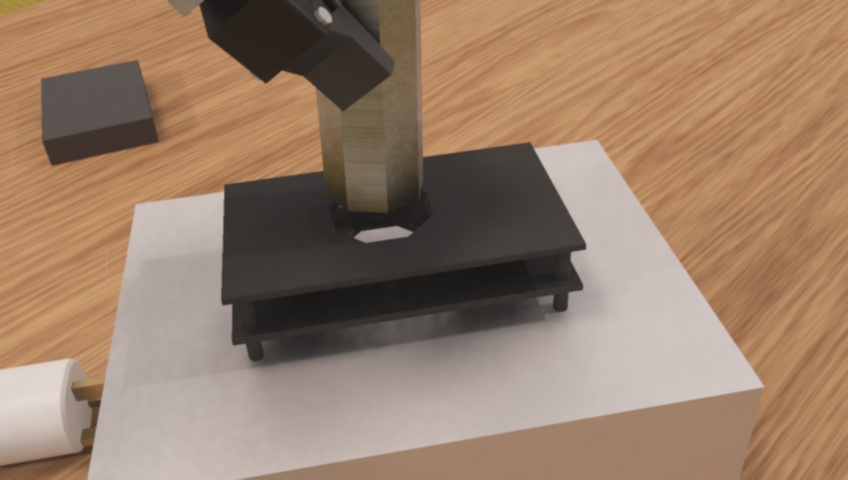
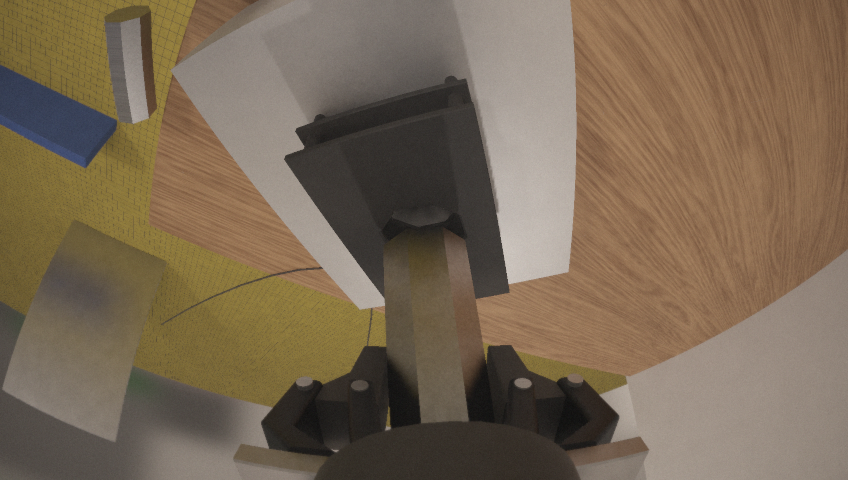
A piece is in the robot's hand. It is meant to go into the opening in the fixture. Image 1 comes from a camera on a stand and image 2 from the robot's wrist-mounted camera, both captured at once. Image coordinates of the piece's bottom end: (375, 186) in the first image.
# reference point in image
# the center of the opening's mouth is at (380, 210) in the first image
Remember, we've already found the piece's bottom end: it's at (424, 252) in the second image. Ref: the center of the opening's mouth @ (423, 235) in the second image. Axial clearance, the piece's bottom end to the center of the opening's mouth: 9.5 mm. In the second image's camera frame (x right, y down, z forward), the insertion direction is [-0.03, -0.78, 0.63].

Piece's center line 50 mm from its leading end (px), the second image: (437, 379)
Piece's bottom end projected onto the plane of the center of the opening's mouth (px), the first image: (377, 210)
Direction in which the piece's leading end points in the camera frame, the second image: [-0.08, -0.80, 0.59]
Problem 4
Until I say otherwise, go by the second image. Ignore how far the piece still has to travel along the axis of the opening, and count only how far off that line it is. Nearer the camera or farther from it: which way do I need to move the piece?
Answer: Farther from it.
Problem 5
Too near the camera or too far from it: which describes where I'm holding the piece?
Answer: Too near the camera.
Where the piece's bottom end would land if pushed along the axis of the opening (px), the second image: (423, 233)
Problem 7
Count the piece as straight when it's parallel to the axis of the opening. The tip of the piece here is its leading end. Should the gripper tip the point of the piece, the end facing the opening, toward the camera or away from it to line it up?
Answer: Away from it
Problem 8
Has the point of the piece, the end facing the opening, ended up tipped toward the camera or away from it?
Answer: Toward the camera
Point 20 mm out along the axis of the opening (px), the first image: (375, 159)
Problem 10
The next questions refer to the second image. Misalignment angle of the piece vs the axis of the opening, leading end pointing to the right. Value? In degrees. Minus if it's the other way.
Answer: -3
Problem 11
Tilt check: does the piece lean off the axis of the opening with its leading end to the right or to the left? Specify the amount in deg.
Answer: Left, 3°
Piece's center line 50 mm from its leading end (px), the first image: (367, 42)
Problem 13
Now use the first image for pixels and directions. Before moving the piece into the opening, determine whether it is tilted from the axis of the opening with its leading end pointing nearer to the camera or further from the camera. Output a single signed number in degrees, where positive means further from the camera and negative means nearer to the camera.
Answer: -2
